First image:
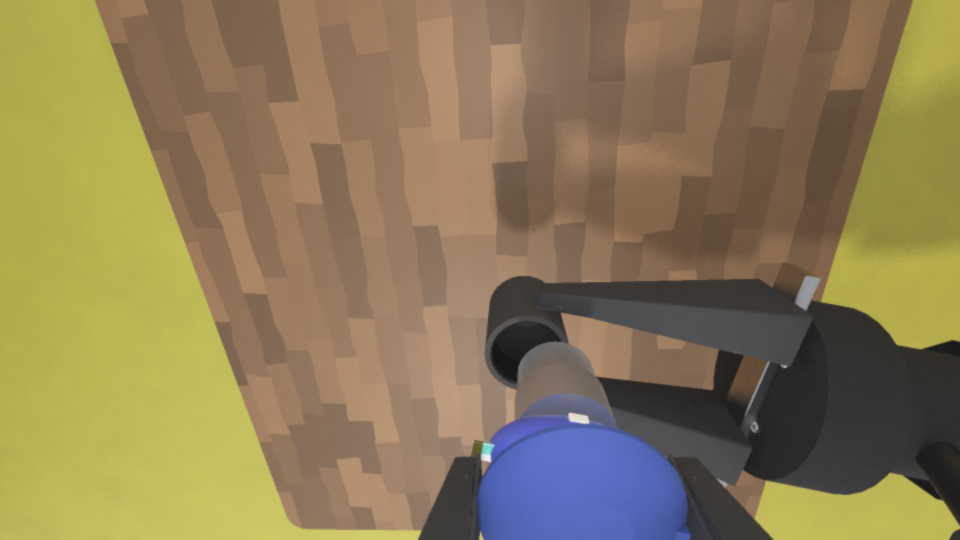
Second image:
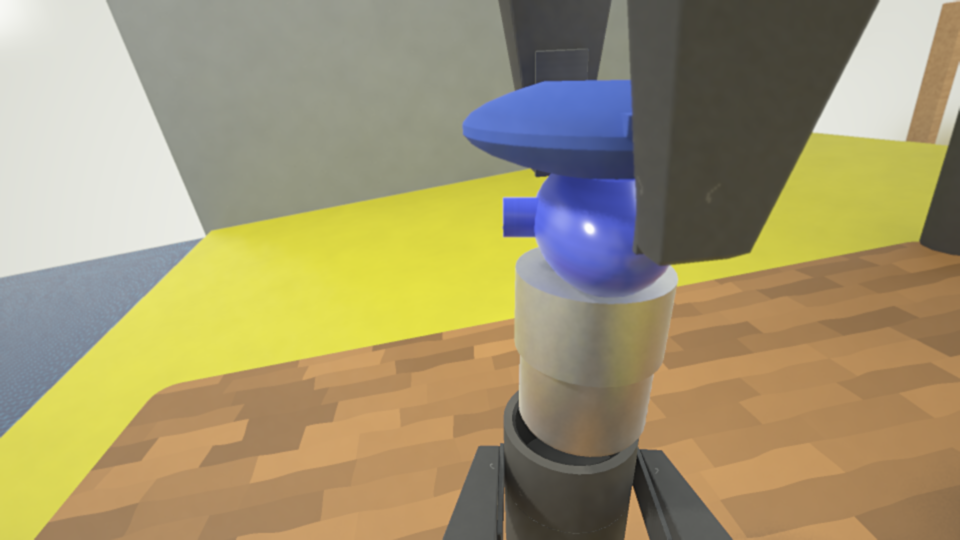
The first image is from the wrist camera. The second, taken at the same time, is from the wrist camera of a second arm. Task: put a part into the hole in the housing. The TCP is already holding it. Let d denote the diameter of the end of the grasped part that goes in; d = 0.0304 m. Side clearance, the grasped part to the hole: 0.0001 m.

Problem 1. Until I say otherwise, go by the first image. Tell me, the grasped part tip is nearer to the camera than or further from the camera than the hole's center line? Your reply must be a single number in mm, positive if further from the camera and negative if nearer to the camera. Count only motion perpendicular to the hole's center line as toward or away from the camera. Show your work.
The first image: tip at (554, 373), hole at (527, 354)
The second image: tip at (579, 411), hole at (569, 419)
Let g be the gap along the axis, d the offset away from the first image's camera, and s the offset to the right in the first image
s ≈ 10.3 mm
In the first image it looks 8.1 mm out along the axis: 0.51 g + 0.86 d - 0.04 s = 8.1
In the second image it looks 2.2 mm out along the axis: 0.74 g - 0.31 d - 0.6 s = 2.2
Solving: g = 12.4 mm, d = 2.5 mm
Final answer: +2.5
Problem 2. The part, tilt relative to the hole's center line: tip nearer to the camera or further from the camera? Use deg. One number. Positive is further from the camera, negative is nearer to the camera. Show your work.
If it were straight, the part would be seen about 33° from end-on
It's seen about 32° from end-on
Its rear end leans 33 - 32 = 1° nearer to the camera, so its tip points further from the camera
Final answer: +1
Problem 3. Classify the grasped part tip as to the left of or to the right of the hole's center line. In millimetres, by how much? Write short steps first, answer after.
Tip at (554, 373), hole at (527, 354)
Gap along the axis ≈ 12.4 mm
Pushed straight in, it lands at (551, 357)
Its miss has a component of 23.8 px to the right
Scale that way ≈ 2.31 px/mm
Offset = 23.8 / 2.31 = 10.3 mm
Final answer: Right, 10.3 mm
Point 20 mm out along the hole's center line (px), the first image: (529, 381)
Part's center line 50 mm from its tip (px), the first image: (570, 462)
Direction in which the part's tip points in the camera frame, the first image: [0.07, -0.31, 0.95]
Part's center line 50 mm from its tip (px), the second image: (598, 216)
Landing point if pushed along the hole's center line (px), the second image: (577, 448)
